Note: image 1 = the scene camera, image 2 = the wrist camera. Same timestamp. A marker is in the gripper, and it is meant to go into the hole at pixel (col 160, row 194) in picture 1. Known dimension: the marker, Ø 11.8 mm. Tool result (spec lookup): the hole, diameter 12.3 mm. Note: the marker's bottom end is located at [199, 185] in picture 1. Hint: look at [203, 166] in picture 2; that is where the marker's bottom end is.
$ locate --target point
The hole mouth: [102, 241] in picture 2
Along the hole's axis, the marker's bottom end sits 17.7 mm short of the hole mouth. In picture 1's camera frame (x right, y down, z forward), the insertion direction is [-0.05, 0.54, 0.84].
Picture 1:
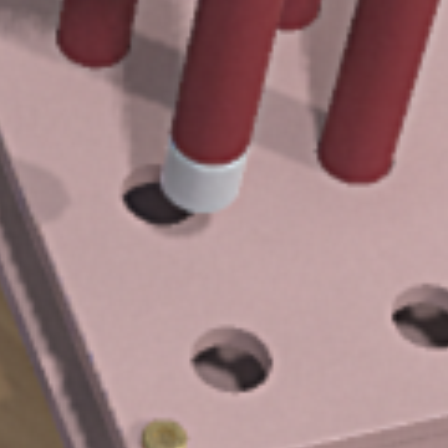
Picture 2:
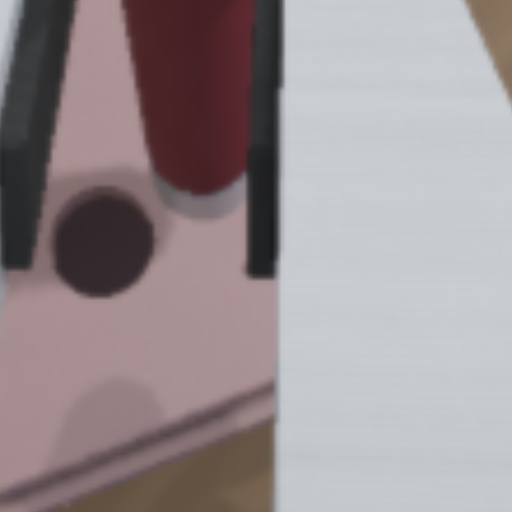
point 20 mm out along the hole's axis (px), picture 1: [177, 111]
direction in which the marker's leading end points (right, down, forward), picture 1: [-0.05, 0.54, 0.84]
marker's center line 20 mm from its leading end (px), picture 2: [199, 112]
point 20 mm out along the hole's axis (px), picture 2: [89, 196]
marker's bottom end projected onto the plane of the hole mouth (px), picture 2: [207, 207]
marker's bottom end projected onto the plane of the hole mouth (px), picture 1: [183, 258]
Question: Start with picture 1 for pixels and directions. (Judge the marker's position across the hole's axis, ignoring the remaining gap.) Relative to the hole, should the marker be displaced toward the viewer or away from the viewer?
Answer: Away from the viewer
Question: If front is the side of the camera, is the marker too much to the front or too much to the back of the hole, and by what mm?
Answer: Too much to the front, 11.4 mm.
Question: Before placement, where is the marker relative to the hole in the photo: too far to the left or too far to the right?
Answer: It's too far to the right.
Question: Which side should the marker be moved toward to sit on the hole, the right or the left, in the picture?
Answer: left
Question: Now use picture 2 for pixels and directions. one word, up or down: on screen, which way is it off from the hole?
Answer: up
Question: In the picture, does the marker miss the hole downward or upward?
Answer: It misses upward in the picture.
